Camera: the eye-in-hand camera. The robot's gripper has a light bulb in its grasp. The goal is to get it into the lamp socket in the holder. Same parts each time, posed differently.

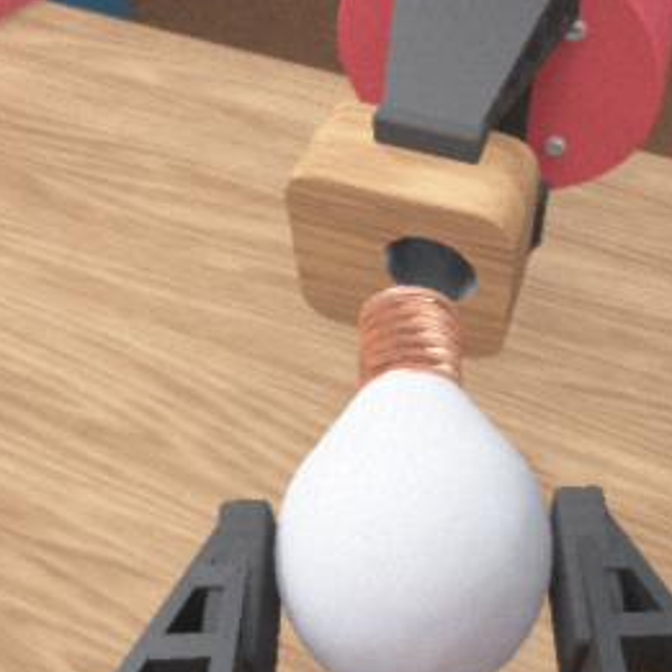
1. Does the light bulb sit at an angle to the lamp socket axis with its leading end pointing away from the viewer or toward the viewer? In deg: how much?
Away, 7°
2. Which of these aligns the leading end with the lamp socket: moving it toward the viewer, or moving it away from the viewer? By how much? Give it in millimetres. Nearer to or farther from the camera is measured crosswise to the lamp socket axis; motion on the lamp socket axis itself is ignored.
Away, 1.8 mm
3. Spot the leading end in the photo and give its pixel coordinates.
(408, 315)
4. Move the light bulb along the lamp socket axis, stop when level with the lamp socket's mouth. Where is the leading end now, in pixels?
(429, 264)
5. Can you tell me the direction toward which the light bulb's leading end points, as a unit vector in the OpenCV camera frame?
[-0.05, -0.71, 0.70]

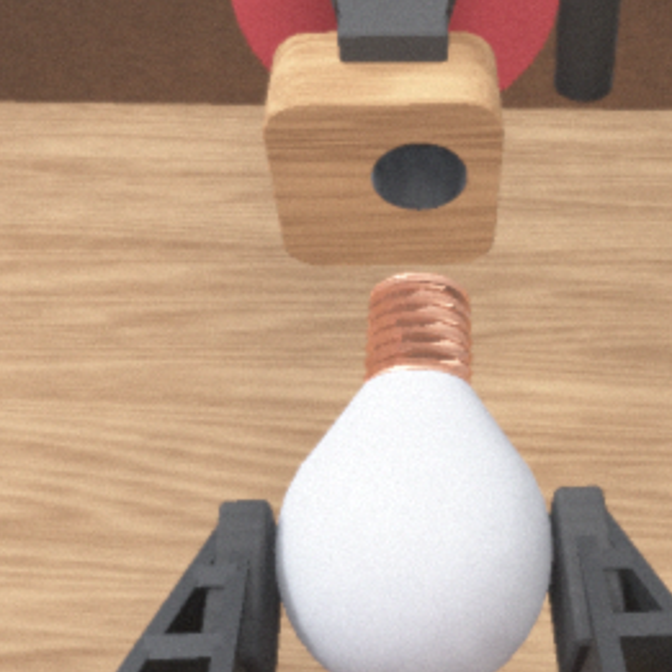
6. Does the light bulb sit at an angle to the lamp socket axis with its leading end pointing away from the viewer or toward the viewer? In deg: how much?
Toward, 6°
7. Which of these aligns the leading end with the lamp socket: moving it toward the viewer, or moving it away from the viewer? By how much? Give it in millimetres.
Toward, 2.3 mm
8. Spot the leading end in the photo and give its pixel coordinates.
(420, 297)
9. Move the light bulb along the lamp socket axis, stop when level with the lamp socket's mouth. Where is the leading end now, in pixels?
(417, 186)
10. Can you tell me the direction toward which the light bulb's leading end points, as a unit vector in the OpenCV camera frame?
[0.00, -0.80, 0.60]

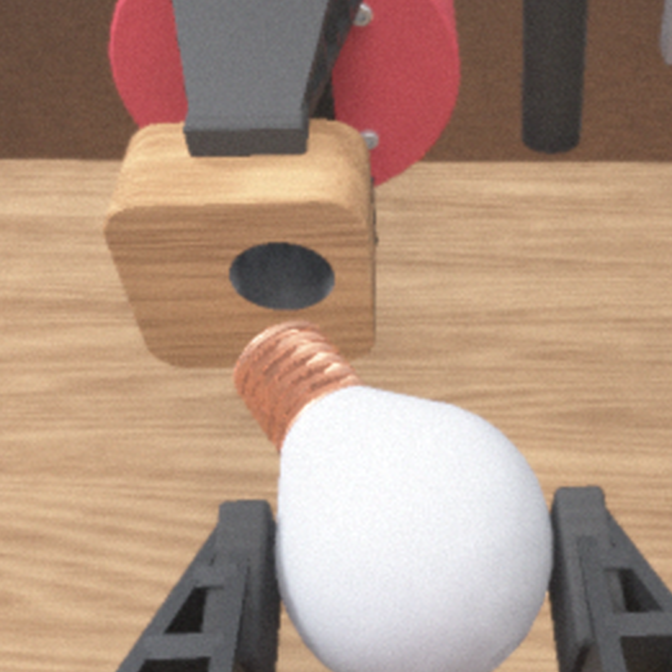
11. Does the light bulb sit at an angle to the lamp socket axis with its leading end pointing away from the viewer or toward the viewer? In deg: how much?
Away, 10°
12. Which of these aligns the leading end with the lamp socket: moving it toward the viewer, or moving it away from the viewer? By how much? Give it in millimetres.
Toward, 6.5 mm
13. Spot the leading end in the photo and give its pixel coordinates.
(278, 357)
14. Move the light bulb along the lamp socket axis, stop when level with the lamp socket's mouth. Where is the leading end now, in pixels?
(283, 302)
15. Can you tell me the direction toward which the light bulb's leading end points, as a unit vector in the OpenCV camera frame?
[-0.60, -0.54, 0.60]

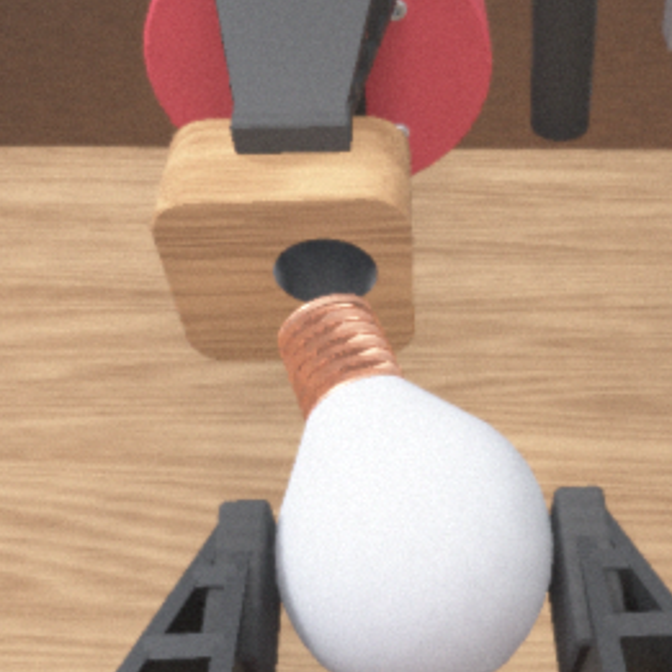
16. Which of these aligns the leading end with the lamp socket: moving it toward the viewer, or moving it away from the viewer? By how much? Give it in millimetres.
Toward, 2.8 mm
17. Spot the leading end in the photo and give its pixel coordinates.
(325, 326)
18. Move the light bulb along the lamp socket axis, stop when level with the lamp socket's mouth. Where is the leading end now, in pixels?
(327, 284)
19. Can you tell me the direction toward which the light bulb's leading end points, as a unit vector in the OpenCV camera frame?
[-0.40, -0.67, 0.62]

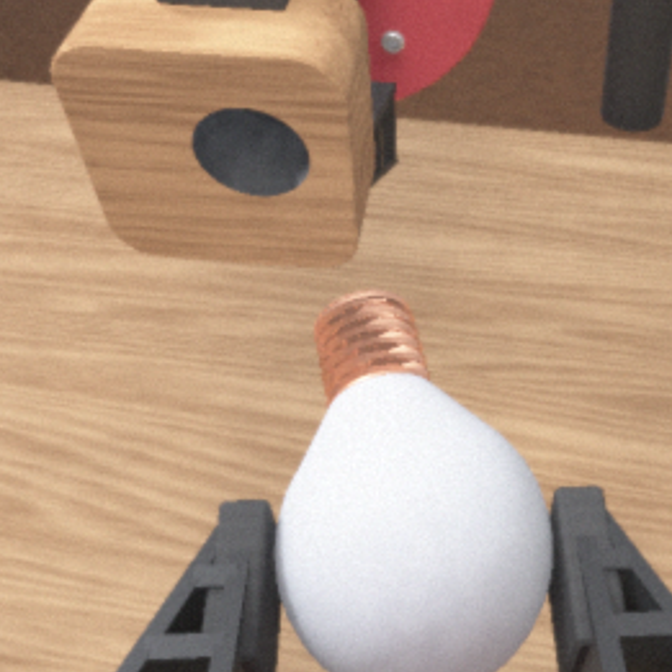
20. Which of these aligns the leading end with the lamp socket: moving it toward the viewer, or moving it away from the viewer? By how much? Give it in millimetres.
Toward, 25.3 mm
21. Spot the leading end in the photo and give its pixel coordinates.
(362, 319)
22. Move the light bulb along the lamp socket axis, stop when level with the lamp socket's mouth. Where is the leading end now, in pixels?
(367, 292)
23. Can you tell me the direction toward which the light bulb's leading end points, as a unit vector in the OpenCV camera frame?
[-0.25, -0.69, 0.68]

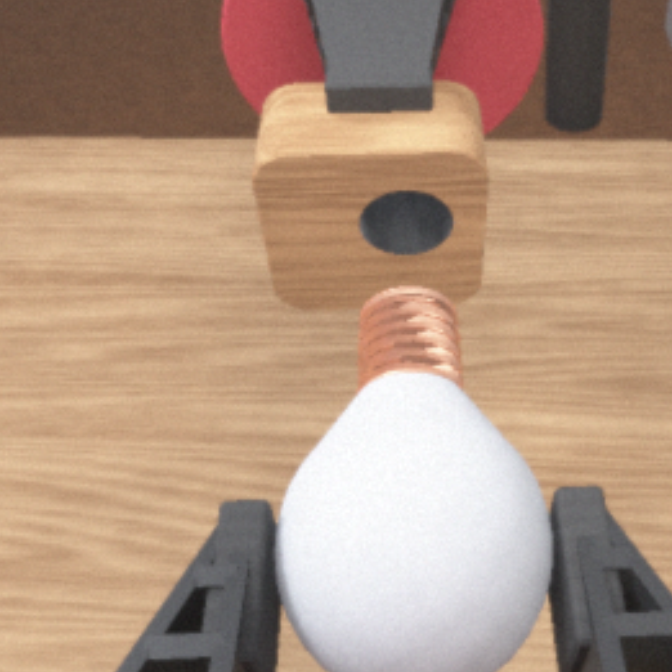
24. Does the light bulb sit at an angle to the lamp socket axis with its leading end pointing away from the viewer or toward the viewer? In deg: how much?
0°
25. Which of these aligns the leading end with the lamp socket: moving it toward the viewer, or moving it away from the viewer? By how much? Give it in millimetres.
0.0 mm
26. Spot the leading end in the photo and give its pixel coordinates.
(408, 315)
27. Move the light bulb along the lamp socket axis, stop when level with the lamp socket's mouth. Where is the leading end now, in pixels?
(406, 223)
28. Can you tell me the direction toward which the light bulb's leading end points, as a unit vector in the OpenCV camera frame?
[-0.05, -0.71, 0.70]

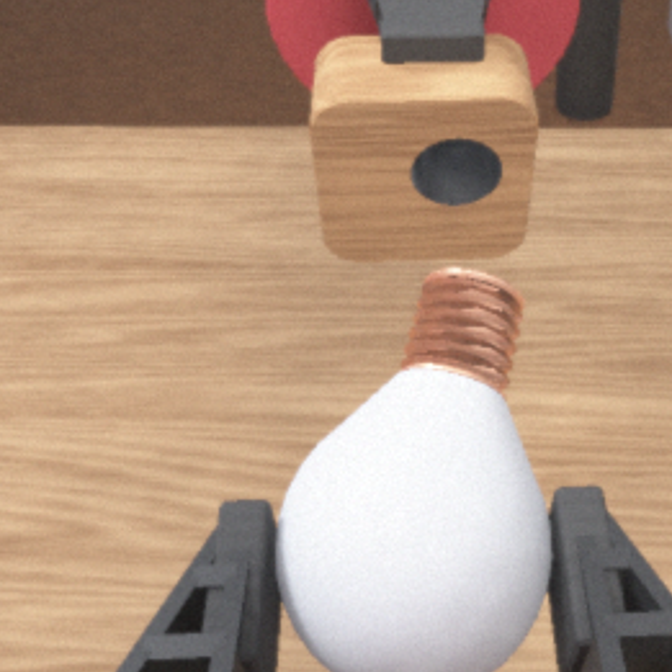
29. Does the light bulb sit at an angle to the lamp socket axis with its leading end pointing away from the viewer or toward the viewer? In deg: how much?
Toward, 13°
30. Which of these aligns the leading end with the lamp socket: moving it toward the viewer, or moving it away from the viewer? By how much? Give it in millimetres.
Away, 4.8 mm
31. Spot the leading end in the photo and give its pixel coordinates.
(474, 291)
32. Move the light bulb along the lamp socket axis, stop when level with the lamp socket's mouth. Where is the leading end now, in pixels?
(461, 154)
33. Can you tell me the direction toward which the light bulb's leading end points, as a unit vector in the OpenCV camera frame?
[0.23, -0.84, 0.50]

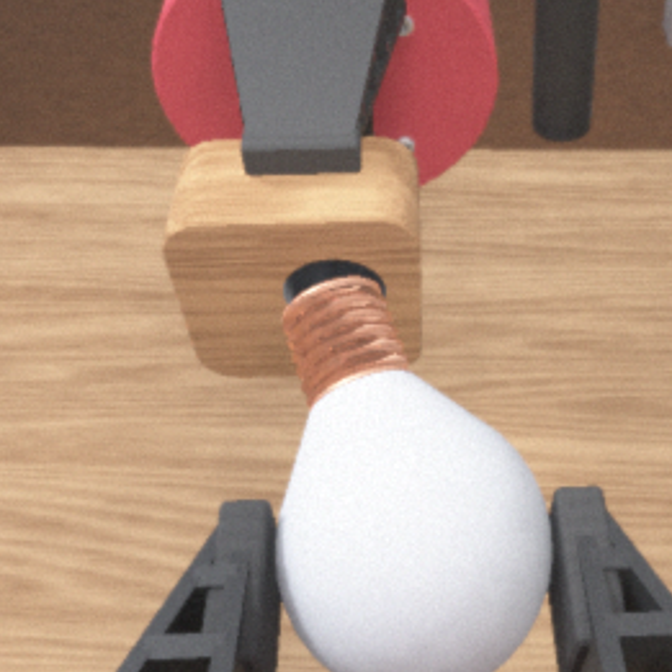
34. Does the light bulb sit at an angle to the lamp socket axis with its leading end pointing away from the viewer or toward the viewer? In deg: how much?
Toward, 9°
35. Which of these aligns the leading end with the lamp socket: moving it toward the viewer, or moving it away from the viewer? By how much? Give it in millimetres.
Away, 6.0 mm
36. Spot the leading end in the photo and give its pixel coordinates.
(331, 304)
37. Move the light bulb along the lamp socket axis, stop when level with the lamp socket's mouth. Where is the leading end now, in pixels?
(333, 270)
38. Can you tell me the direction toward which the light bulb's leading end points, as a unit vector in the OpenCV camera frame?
[-0.36, -0.78, 0.51]
